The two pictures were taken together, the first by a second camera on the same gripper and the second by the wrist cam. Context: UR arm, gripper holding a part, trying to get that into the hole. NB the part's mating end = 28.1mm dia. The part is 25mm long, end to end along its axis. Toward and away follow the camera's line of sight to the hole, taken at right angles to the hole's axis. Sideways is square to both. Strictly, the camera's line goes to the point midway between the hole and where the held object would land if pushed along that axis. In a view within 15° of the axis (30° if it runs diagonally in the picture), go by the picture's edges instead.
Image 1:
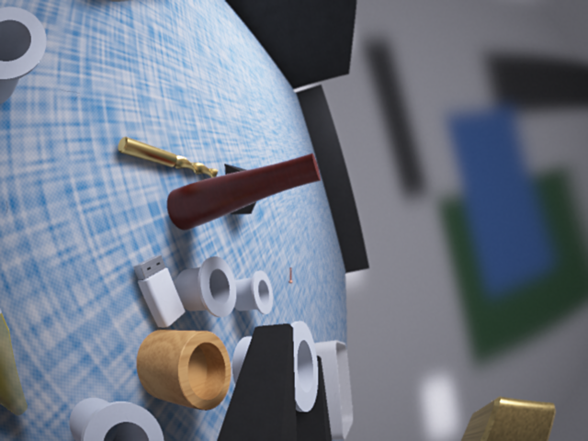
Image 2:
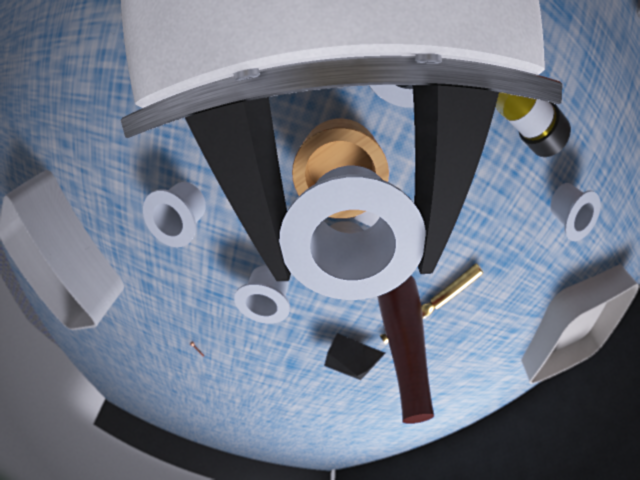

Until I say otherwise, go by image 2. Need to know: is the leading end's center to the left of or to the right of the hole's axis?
right
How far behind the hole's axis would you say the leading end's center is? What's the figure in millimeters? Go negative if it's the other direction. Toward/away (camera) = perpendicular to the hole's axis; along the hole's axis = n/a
2.1
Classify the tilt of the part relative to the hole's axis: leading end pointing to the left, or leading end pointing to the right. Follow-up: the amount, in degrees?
0.0 degrees
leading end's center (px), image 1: [249, 367]
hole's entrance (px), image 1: [208, 371]
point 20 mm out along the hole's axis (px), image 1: [243, 373]
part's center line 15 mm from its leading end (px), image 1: [282, 367]
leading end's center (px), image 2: [350, 205]
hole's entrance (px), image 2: [340, 175]
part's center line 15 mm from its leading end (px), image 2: [352, 228]
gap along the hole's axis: 24.8 mm
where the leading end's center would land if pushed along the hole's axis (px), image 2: [348, 180]
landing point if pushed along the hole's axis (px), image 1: [205, 364]
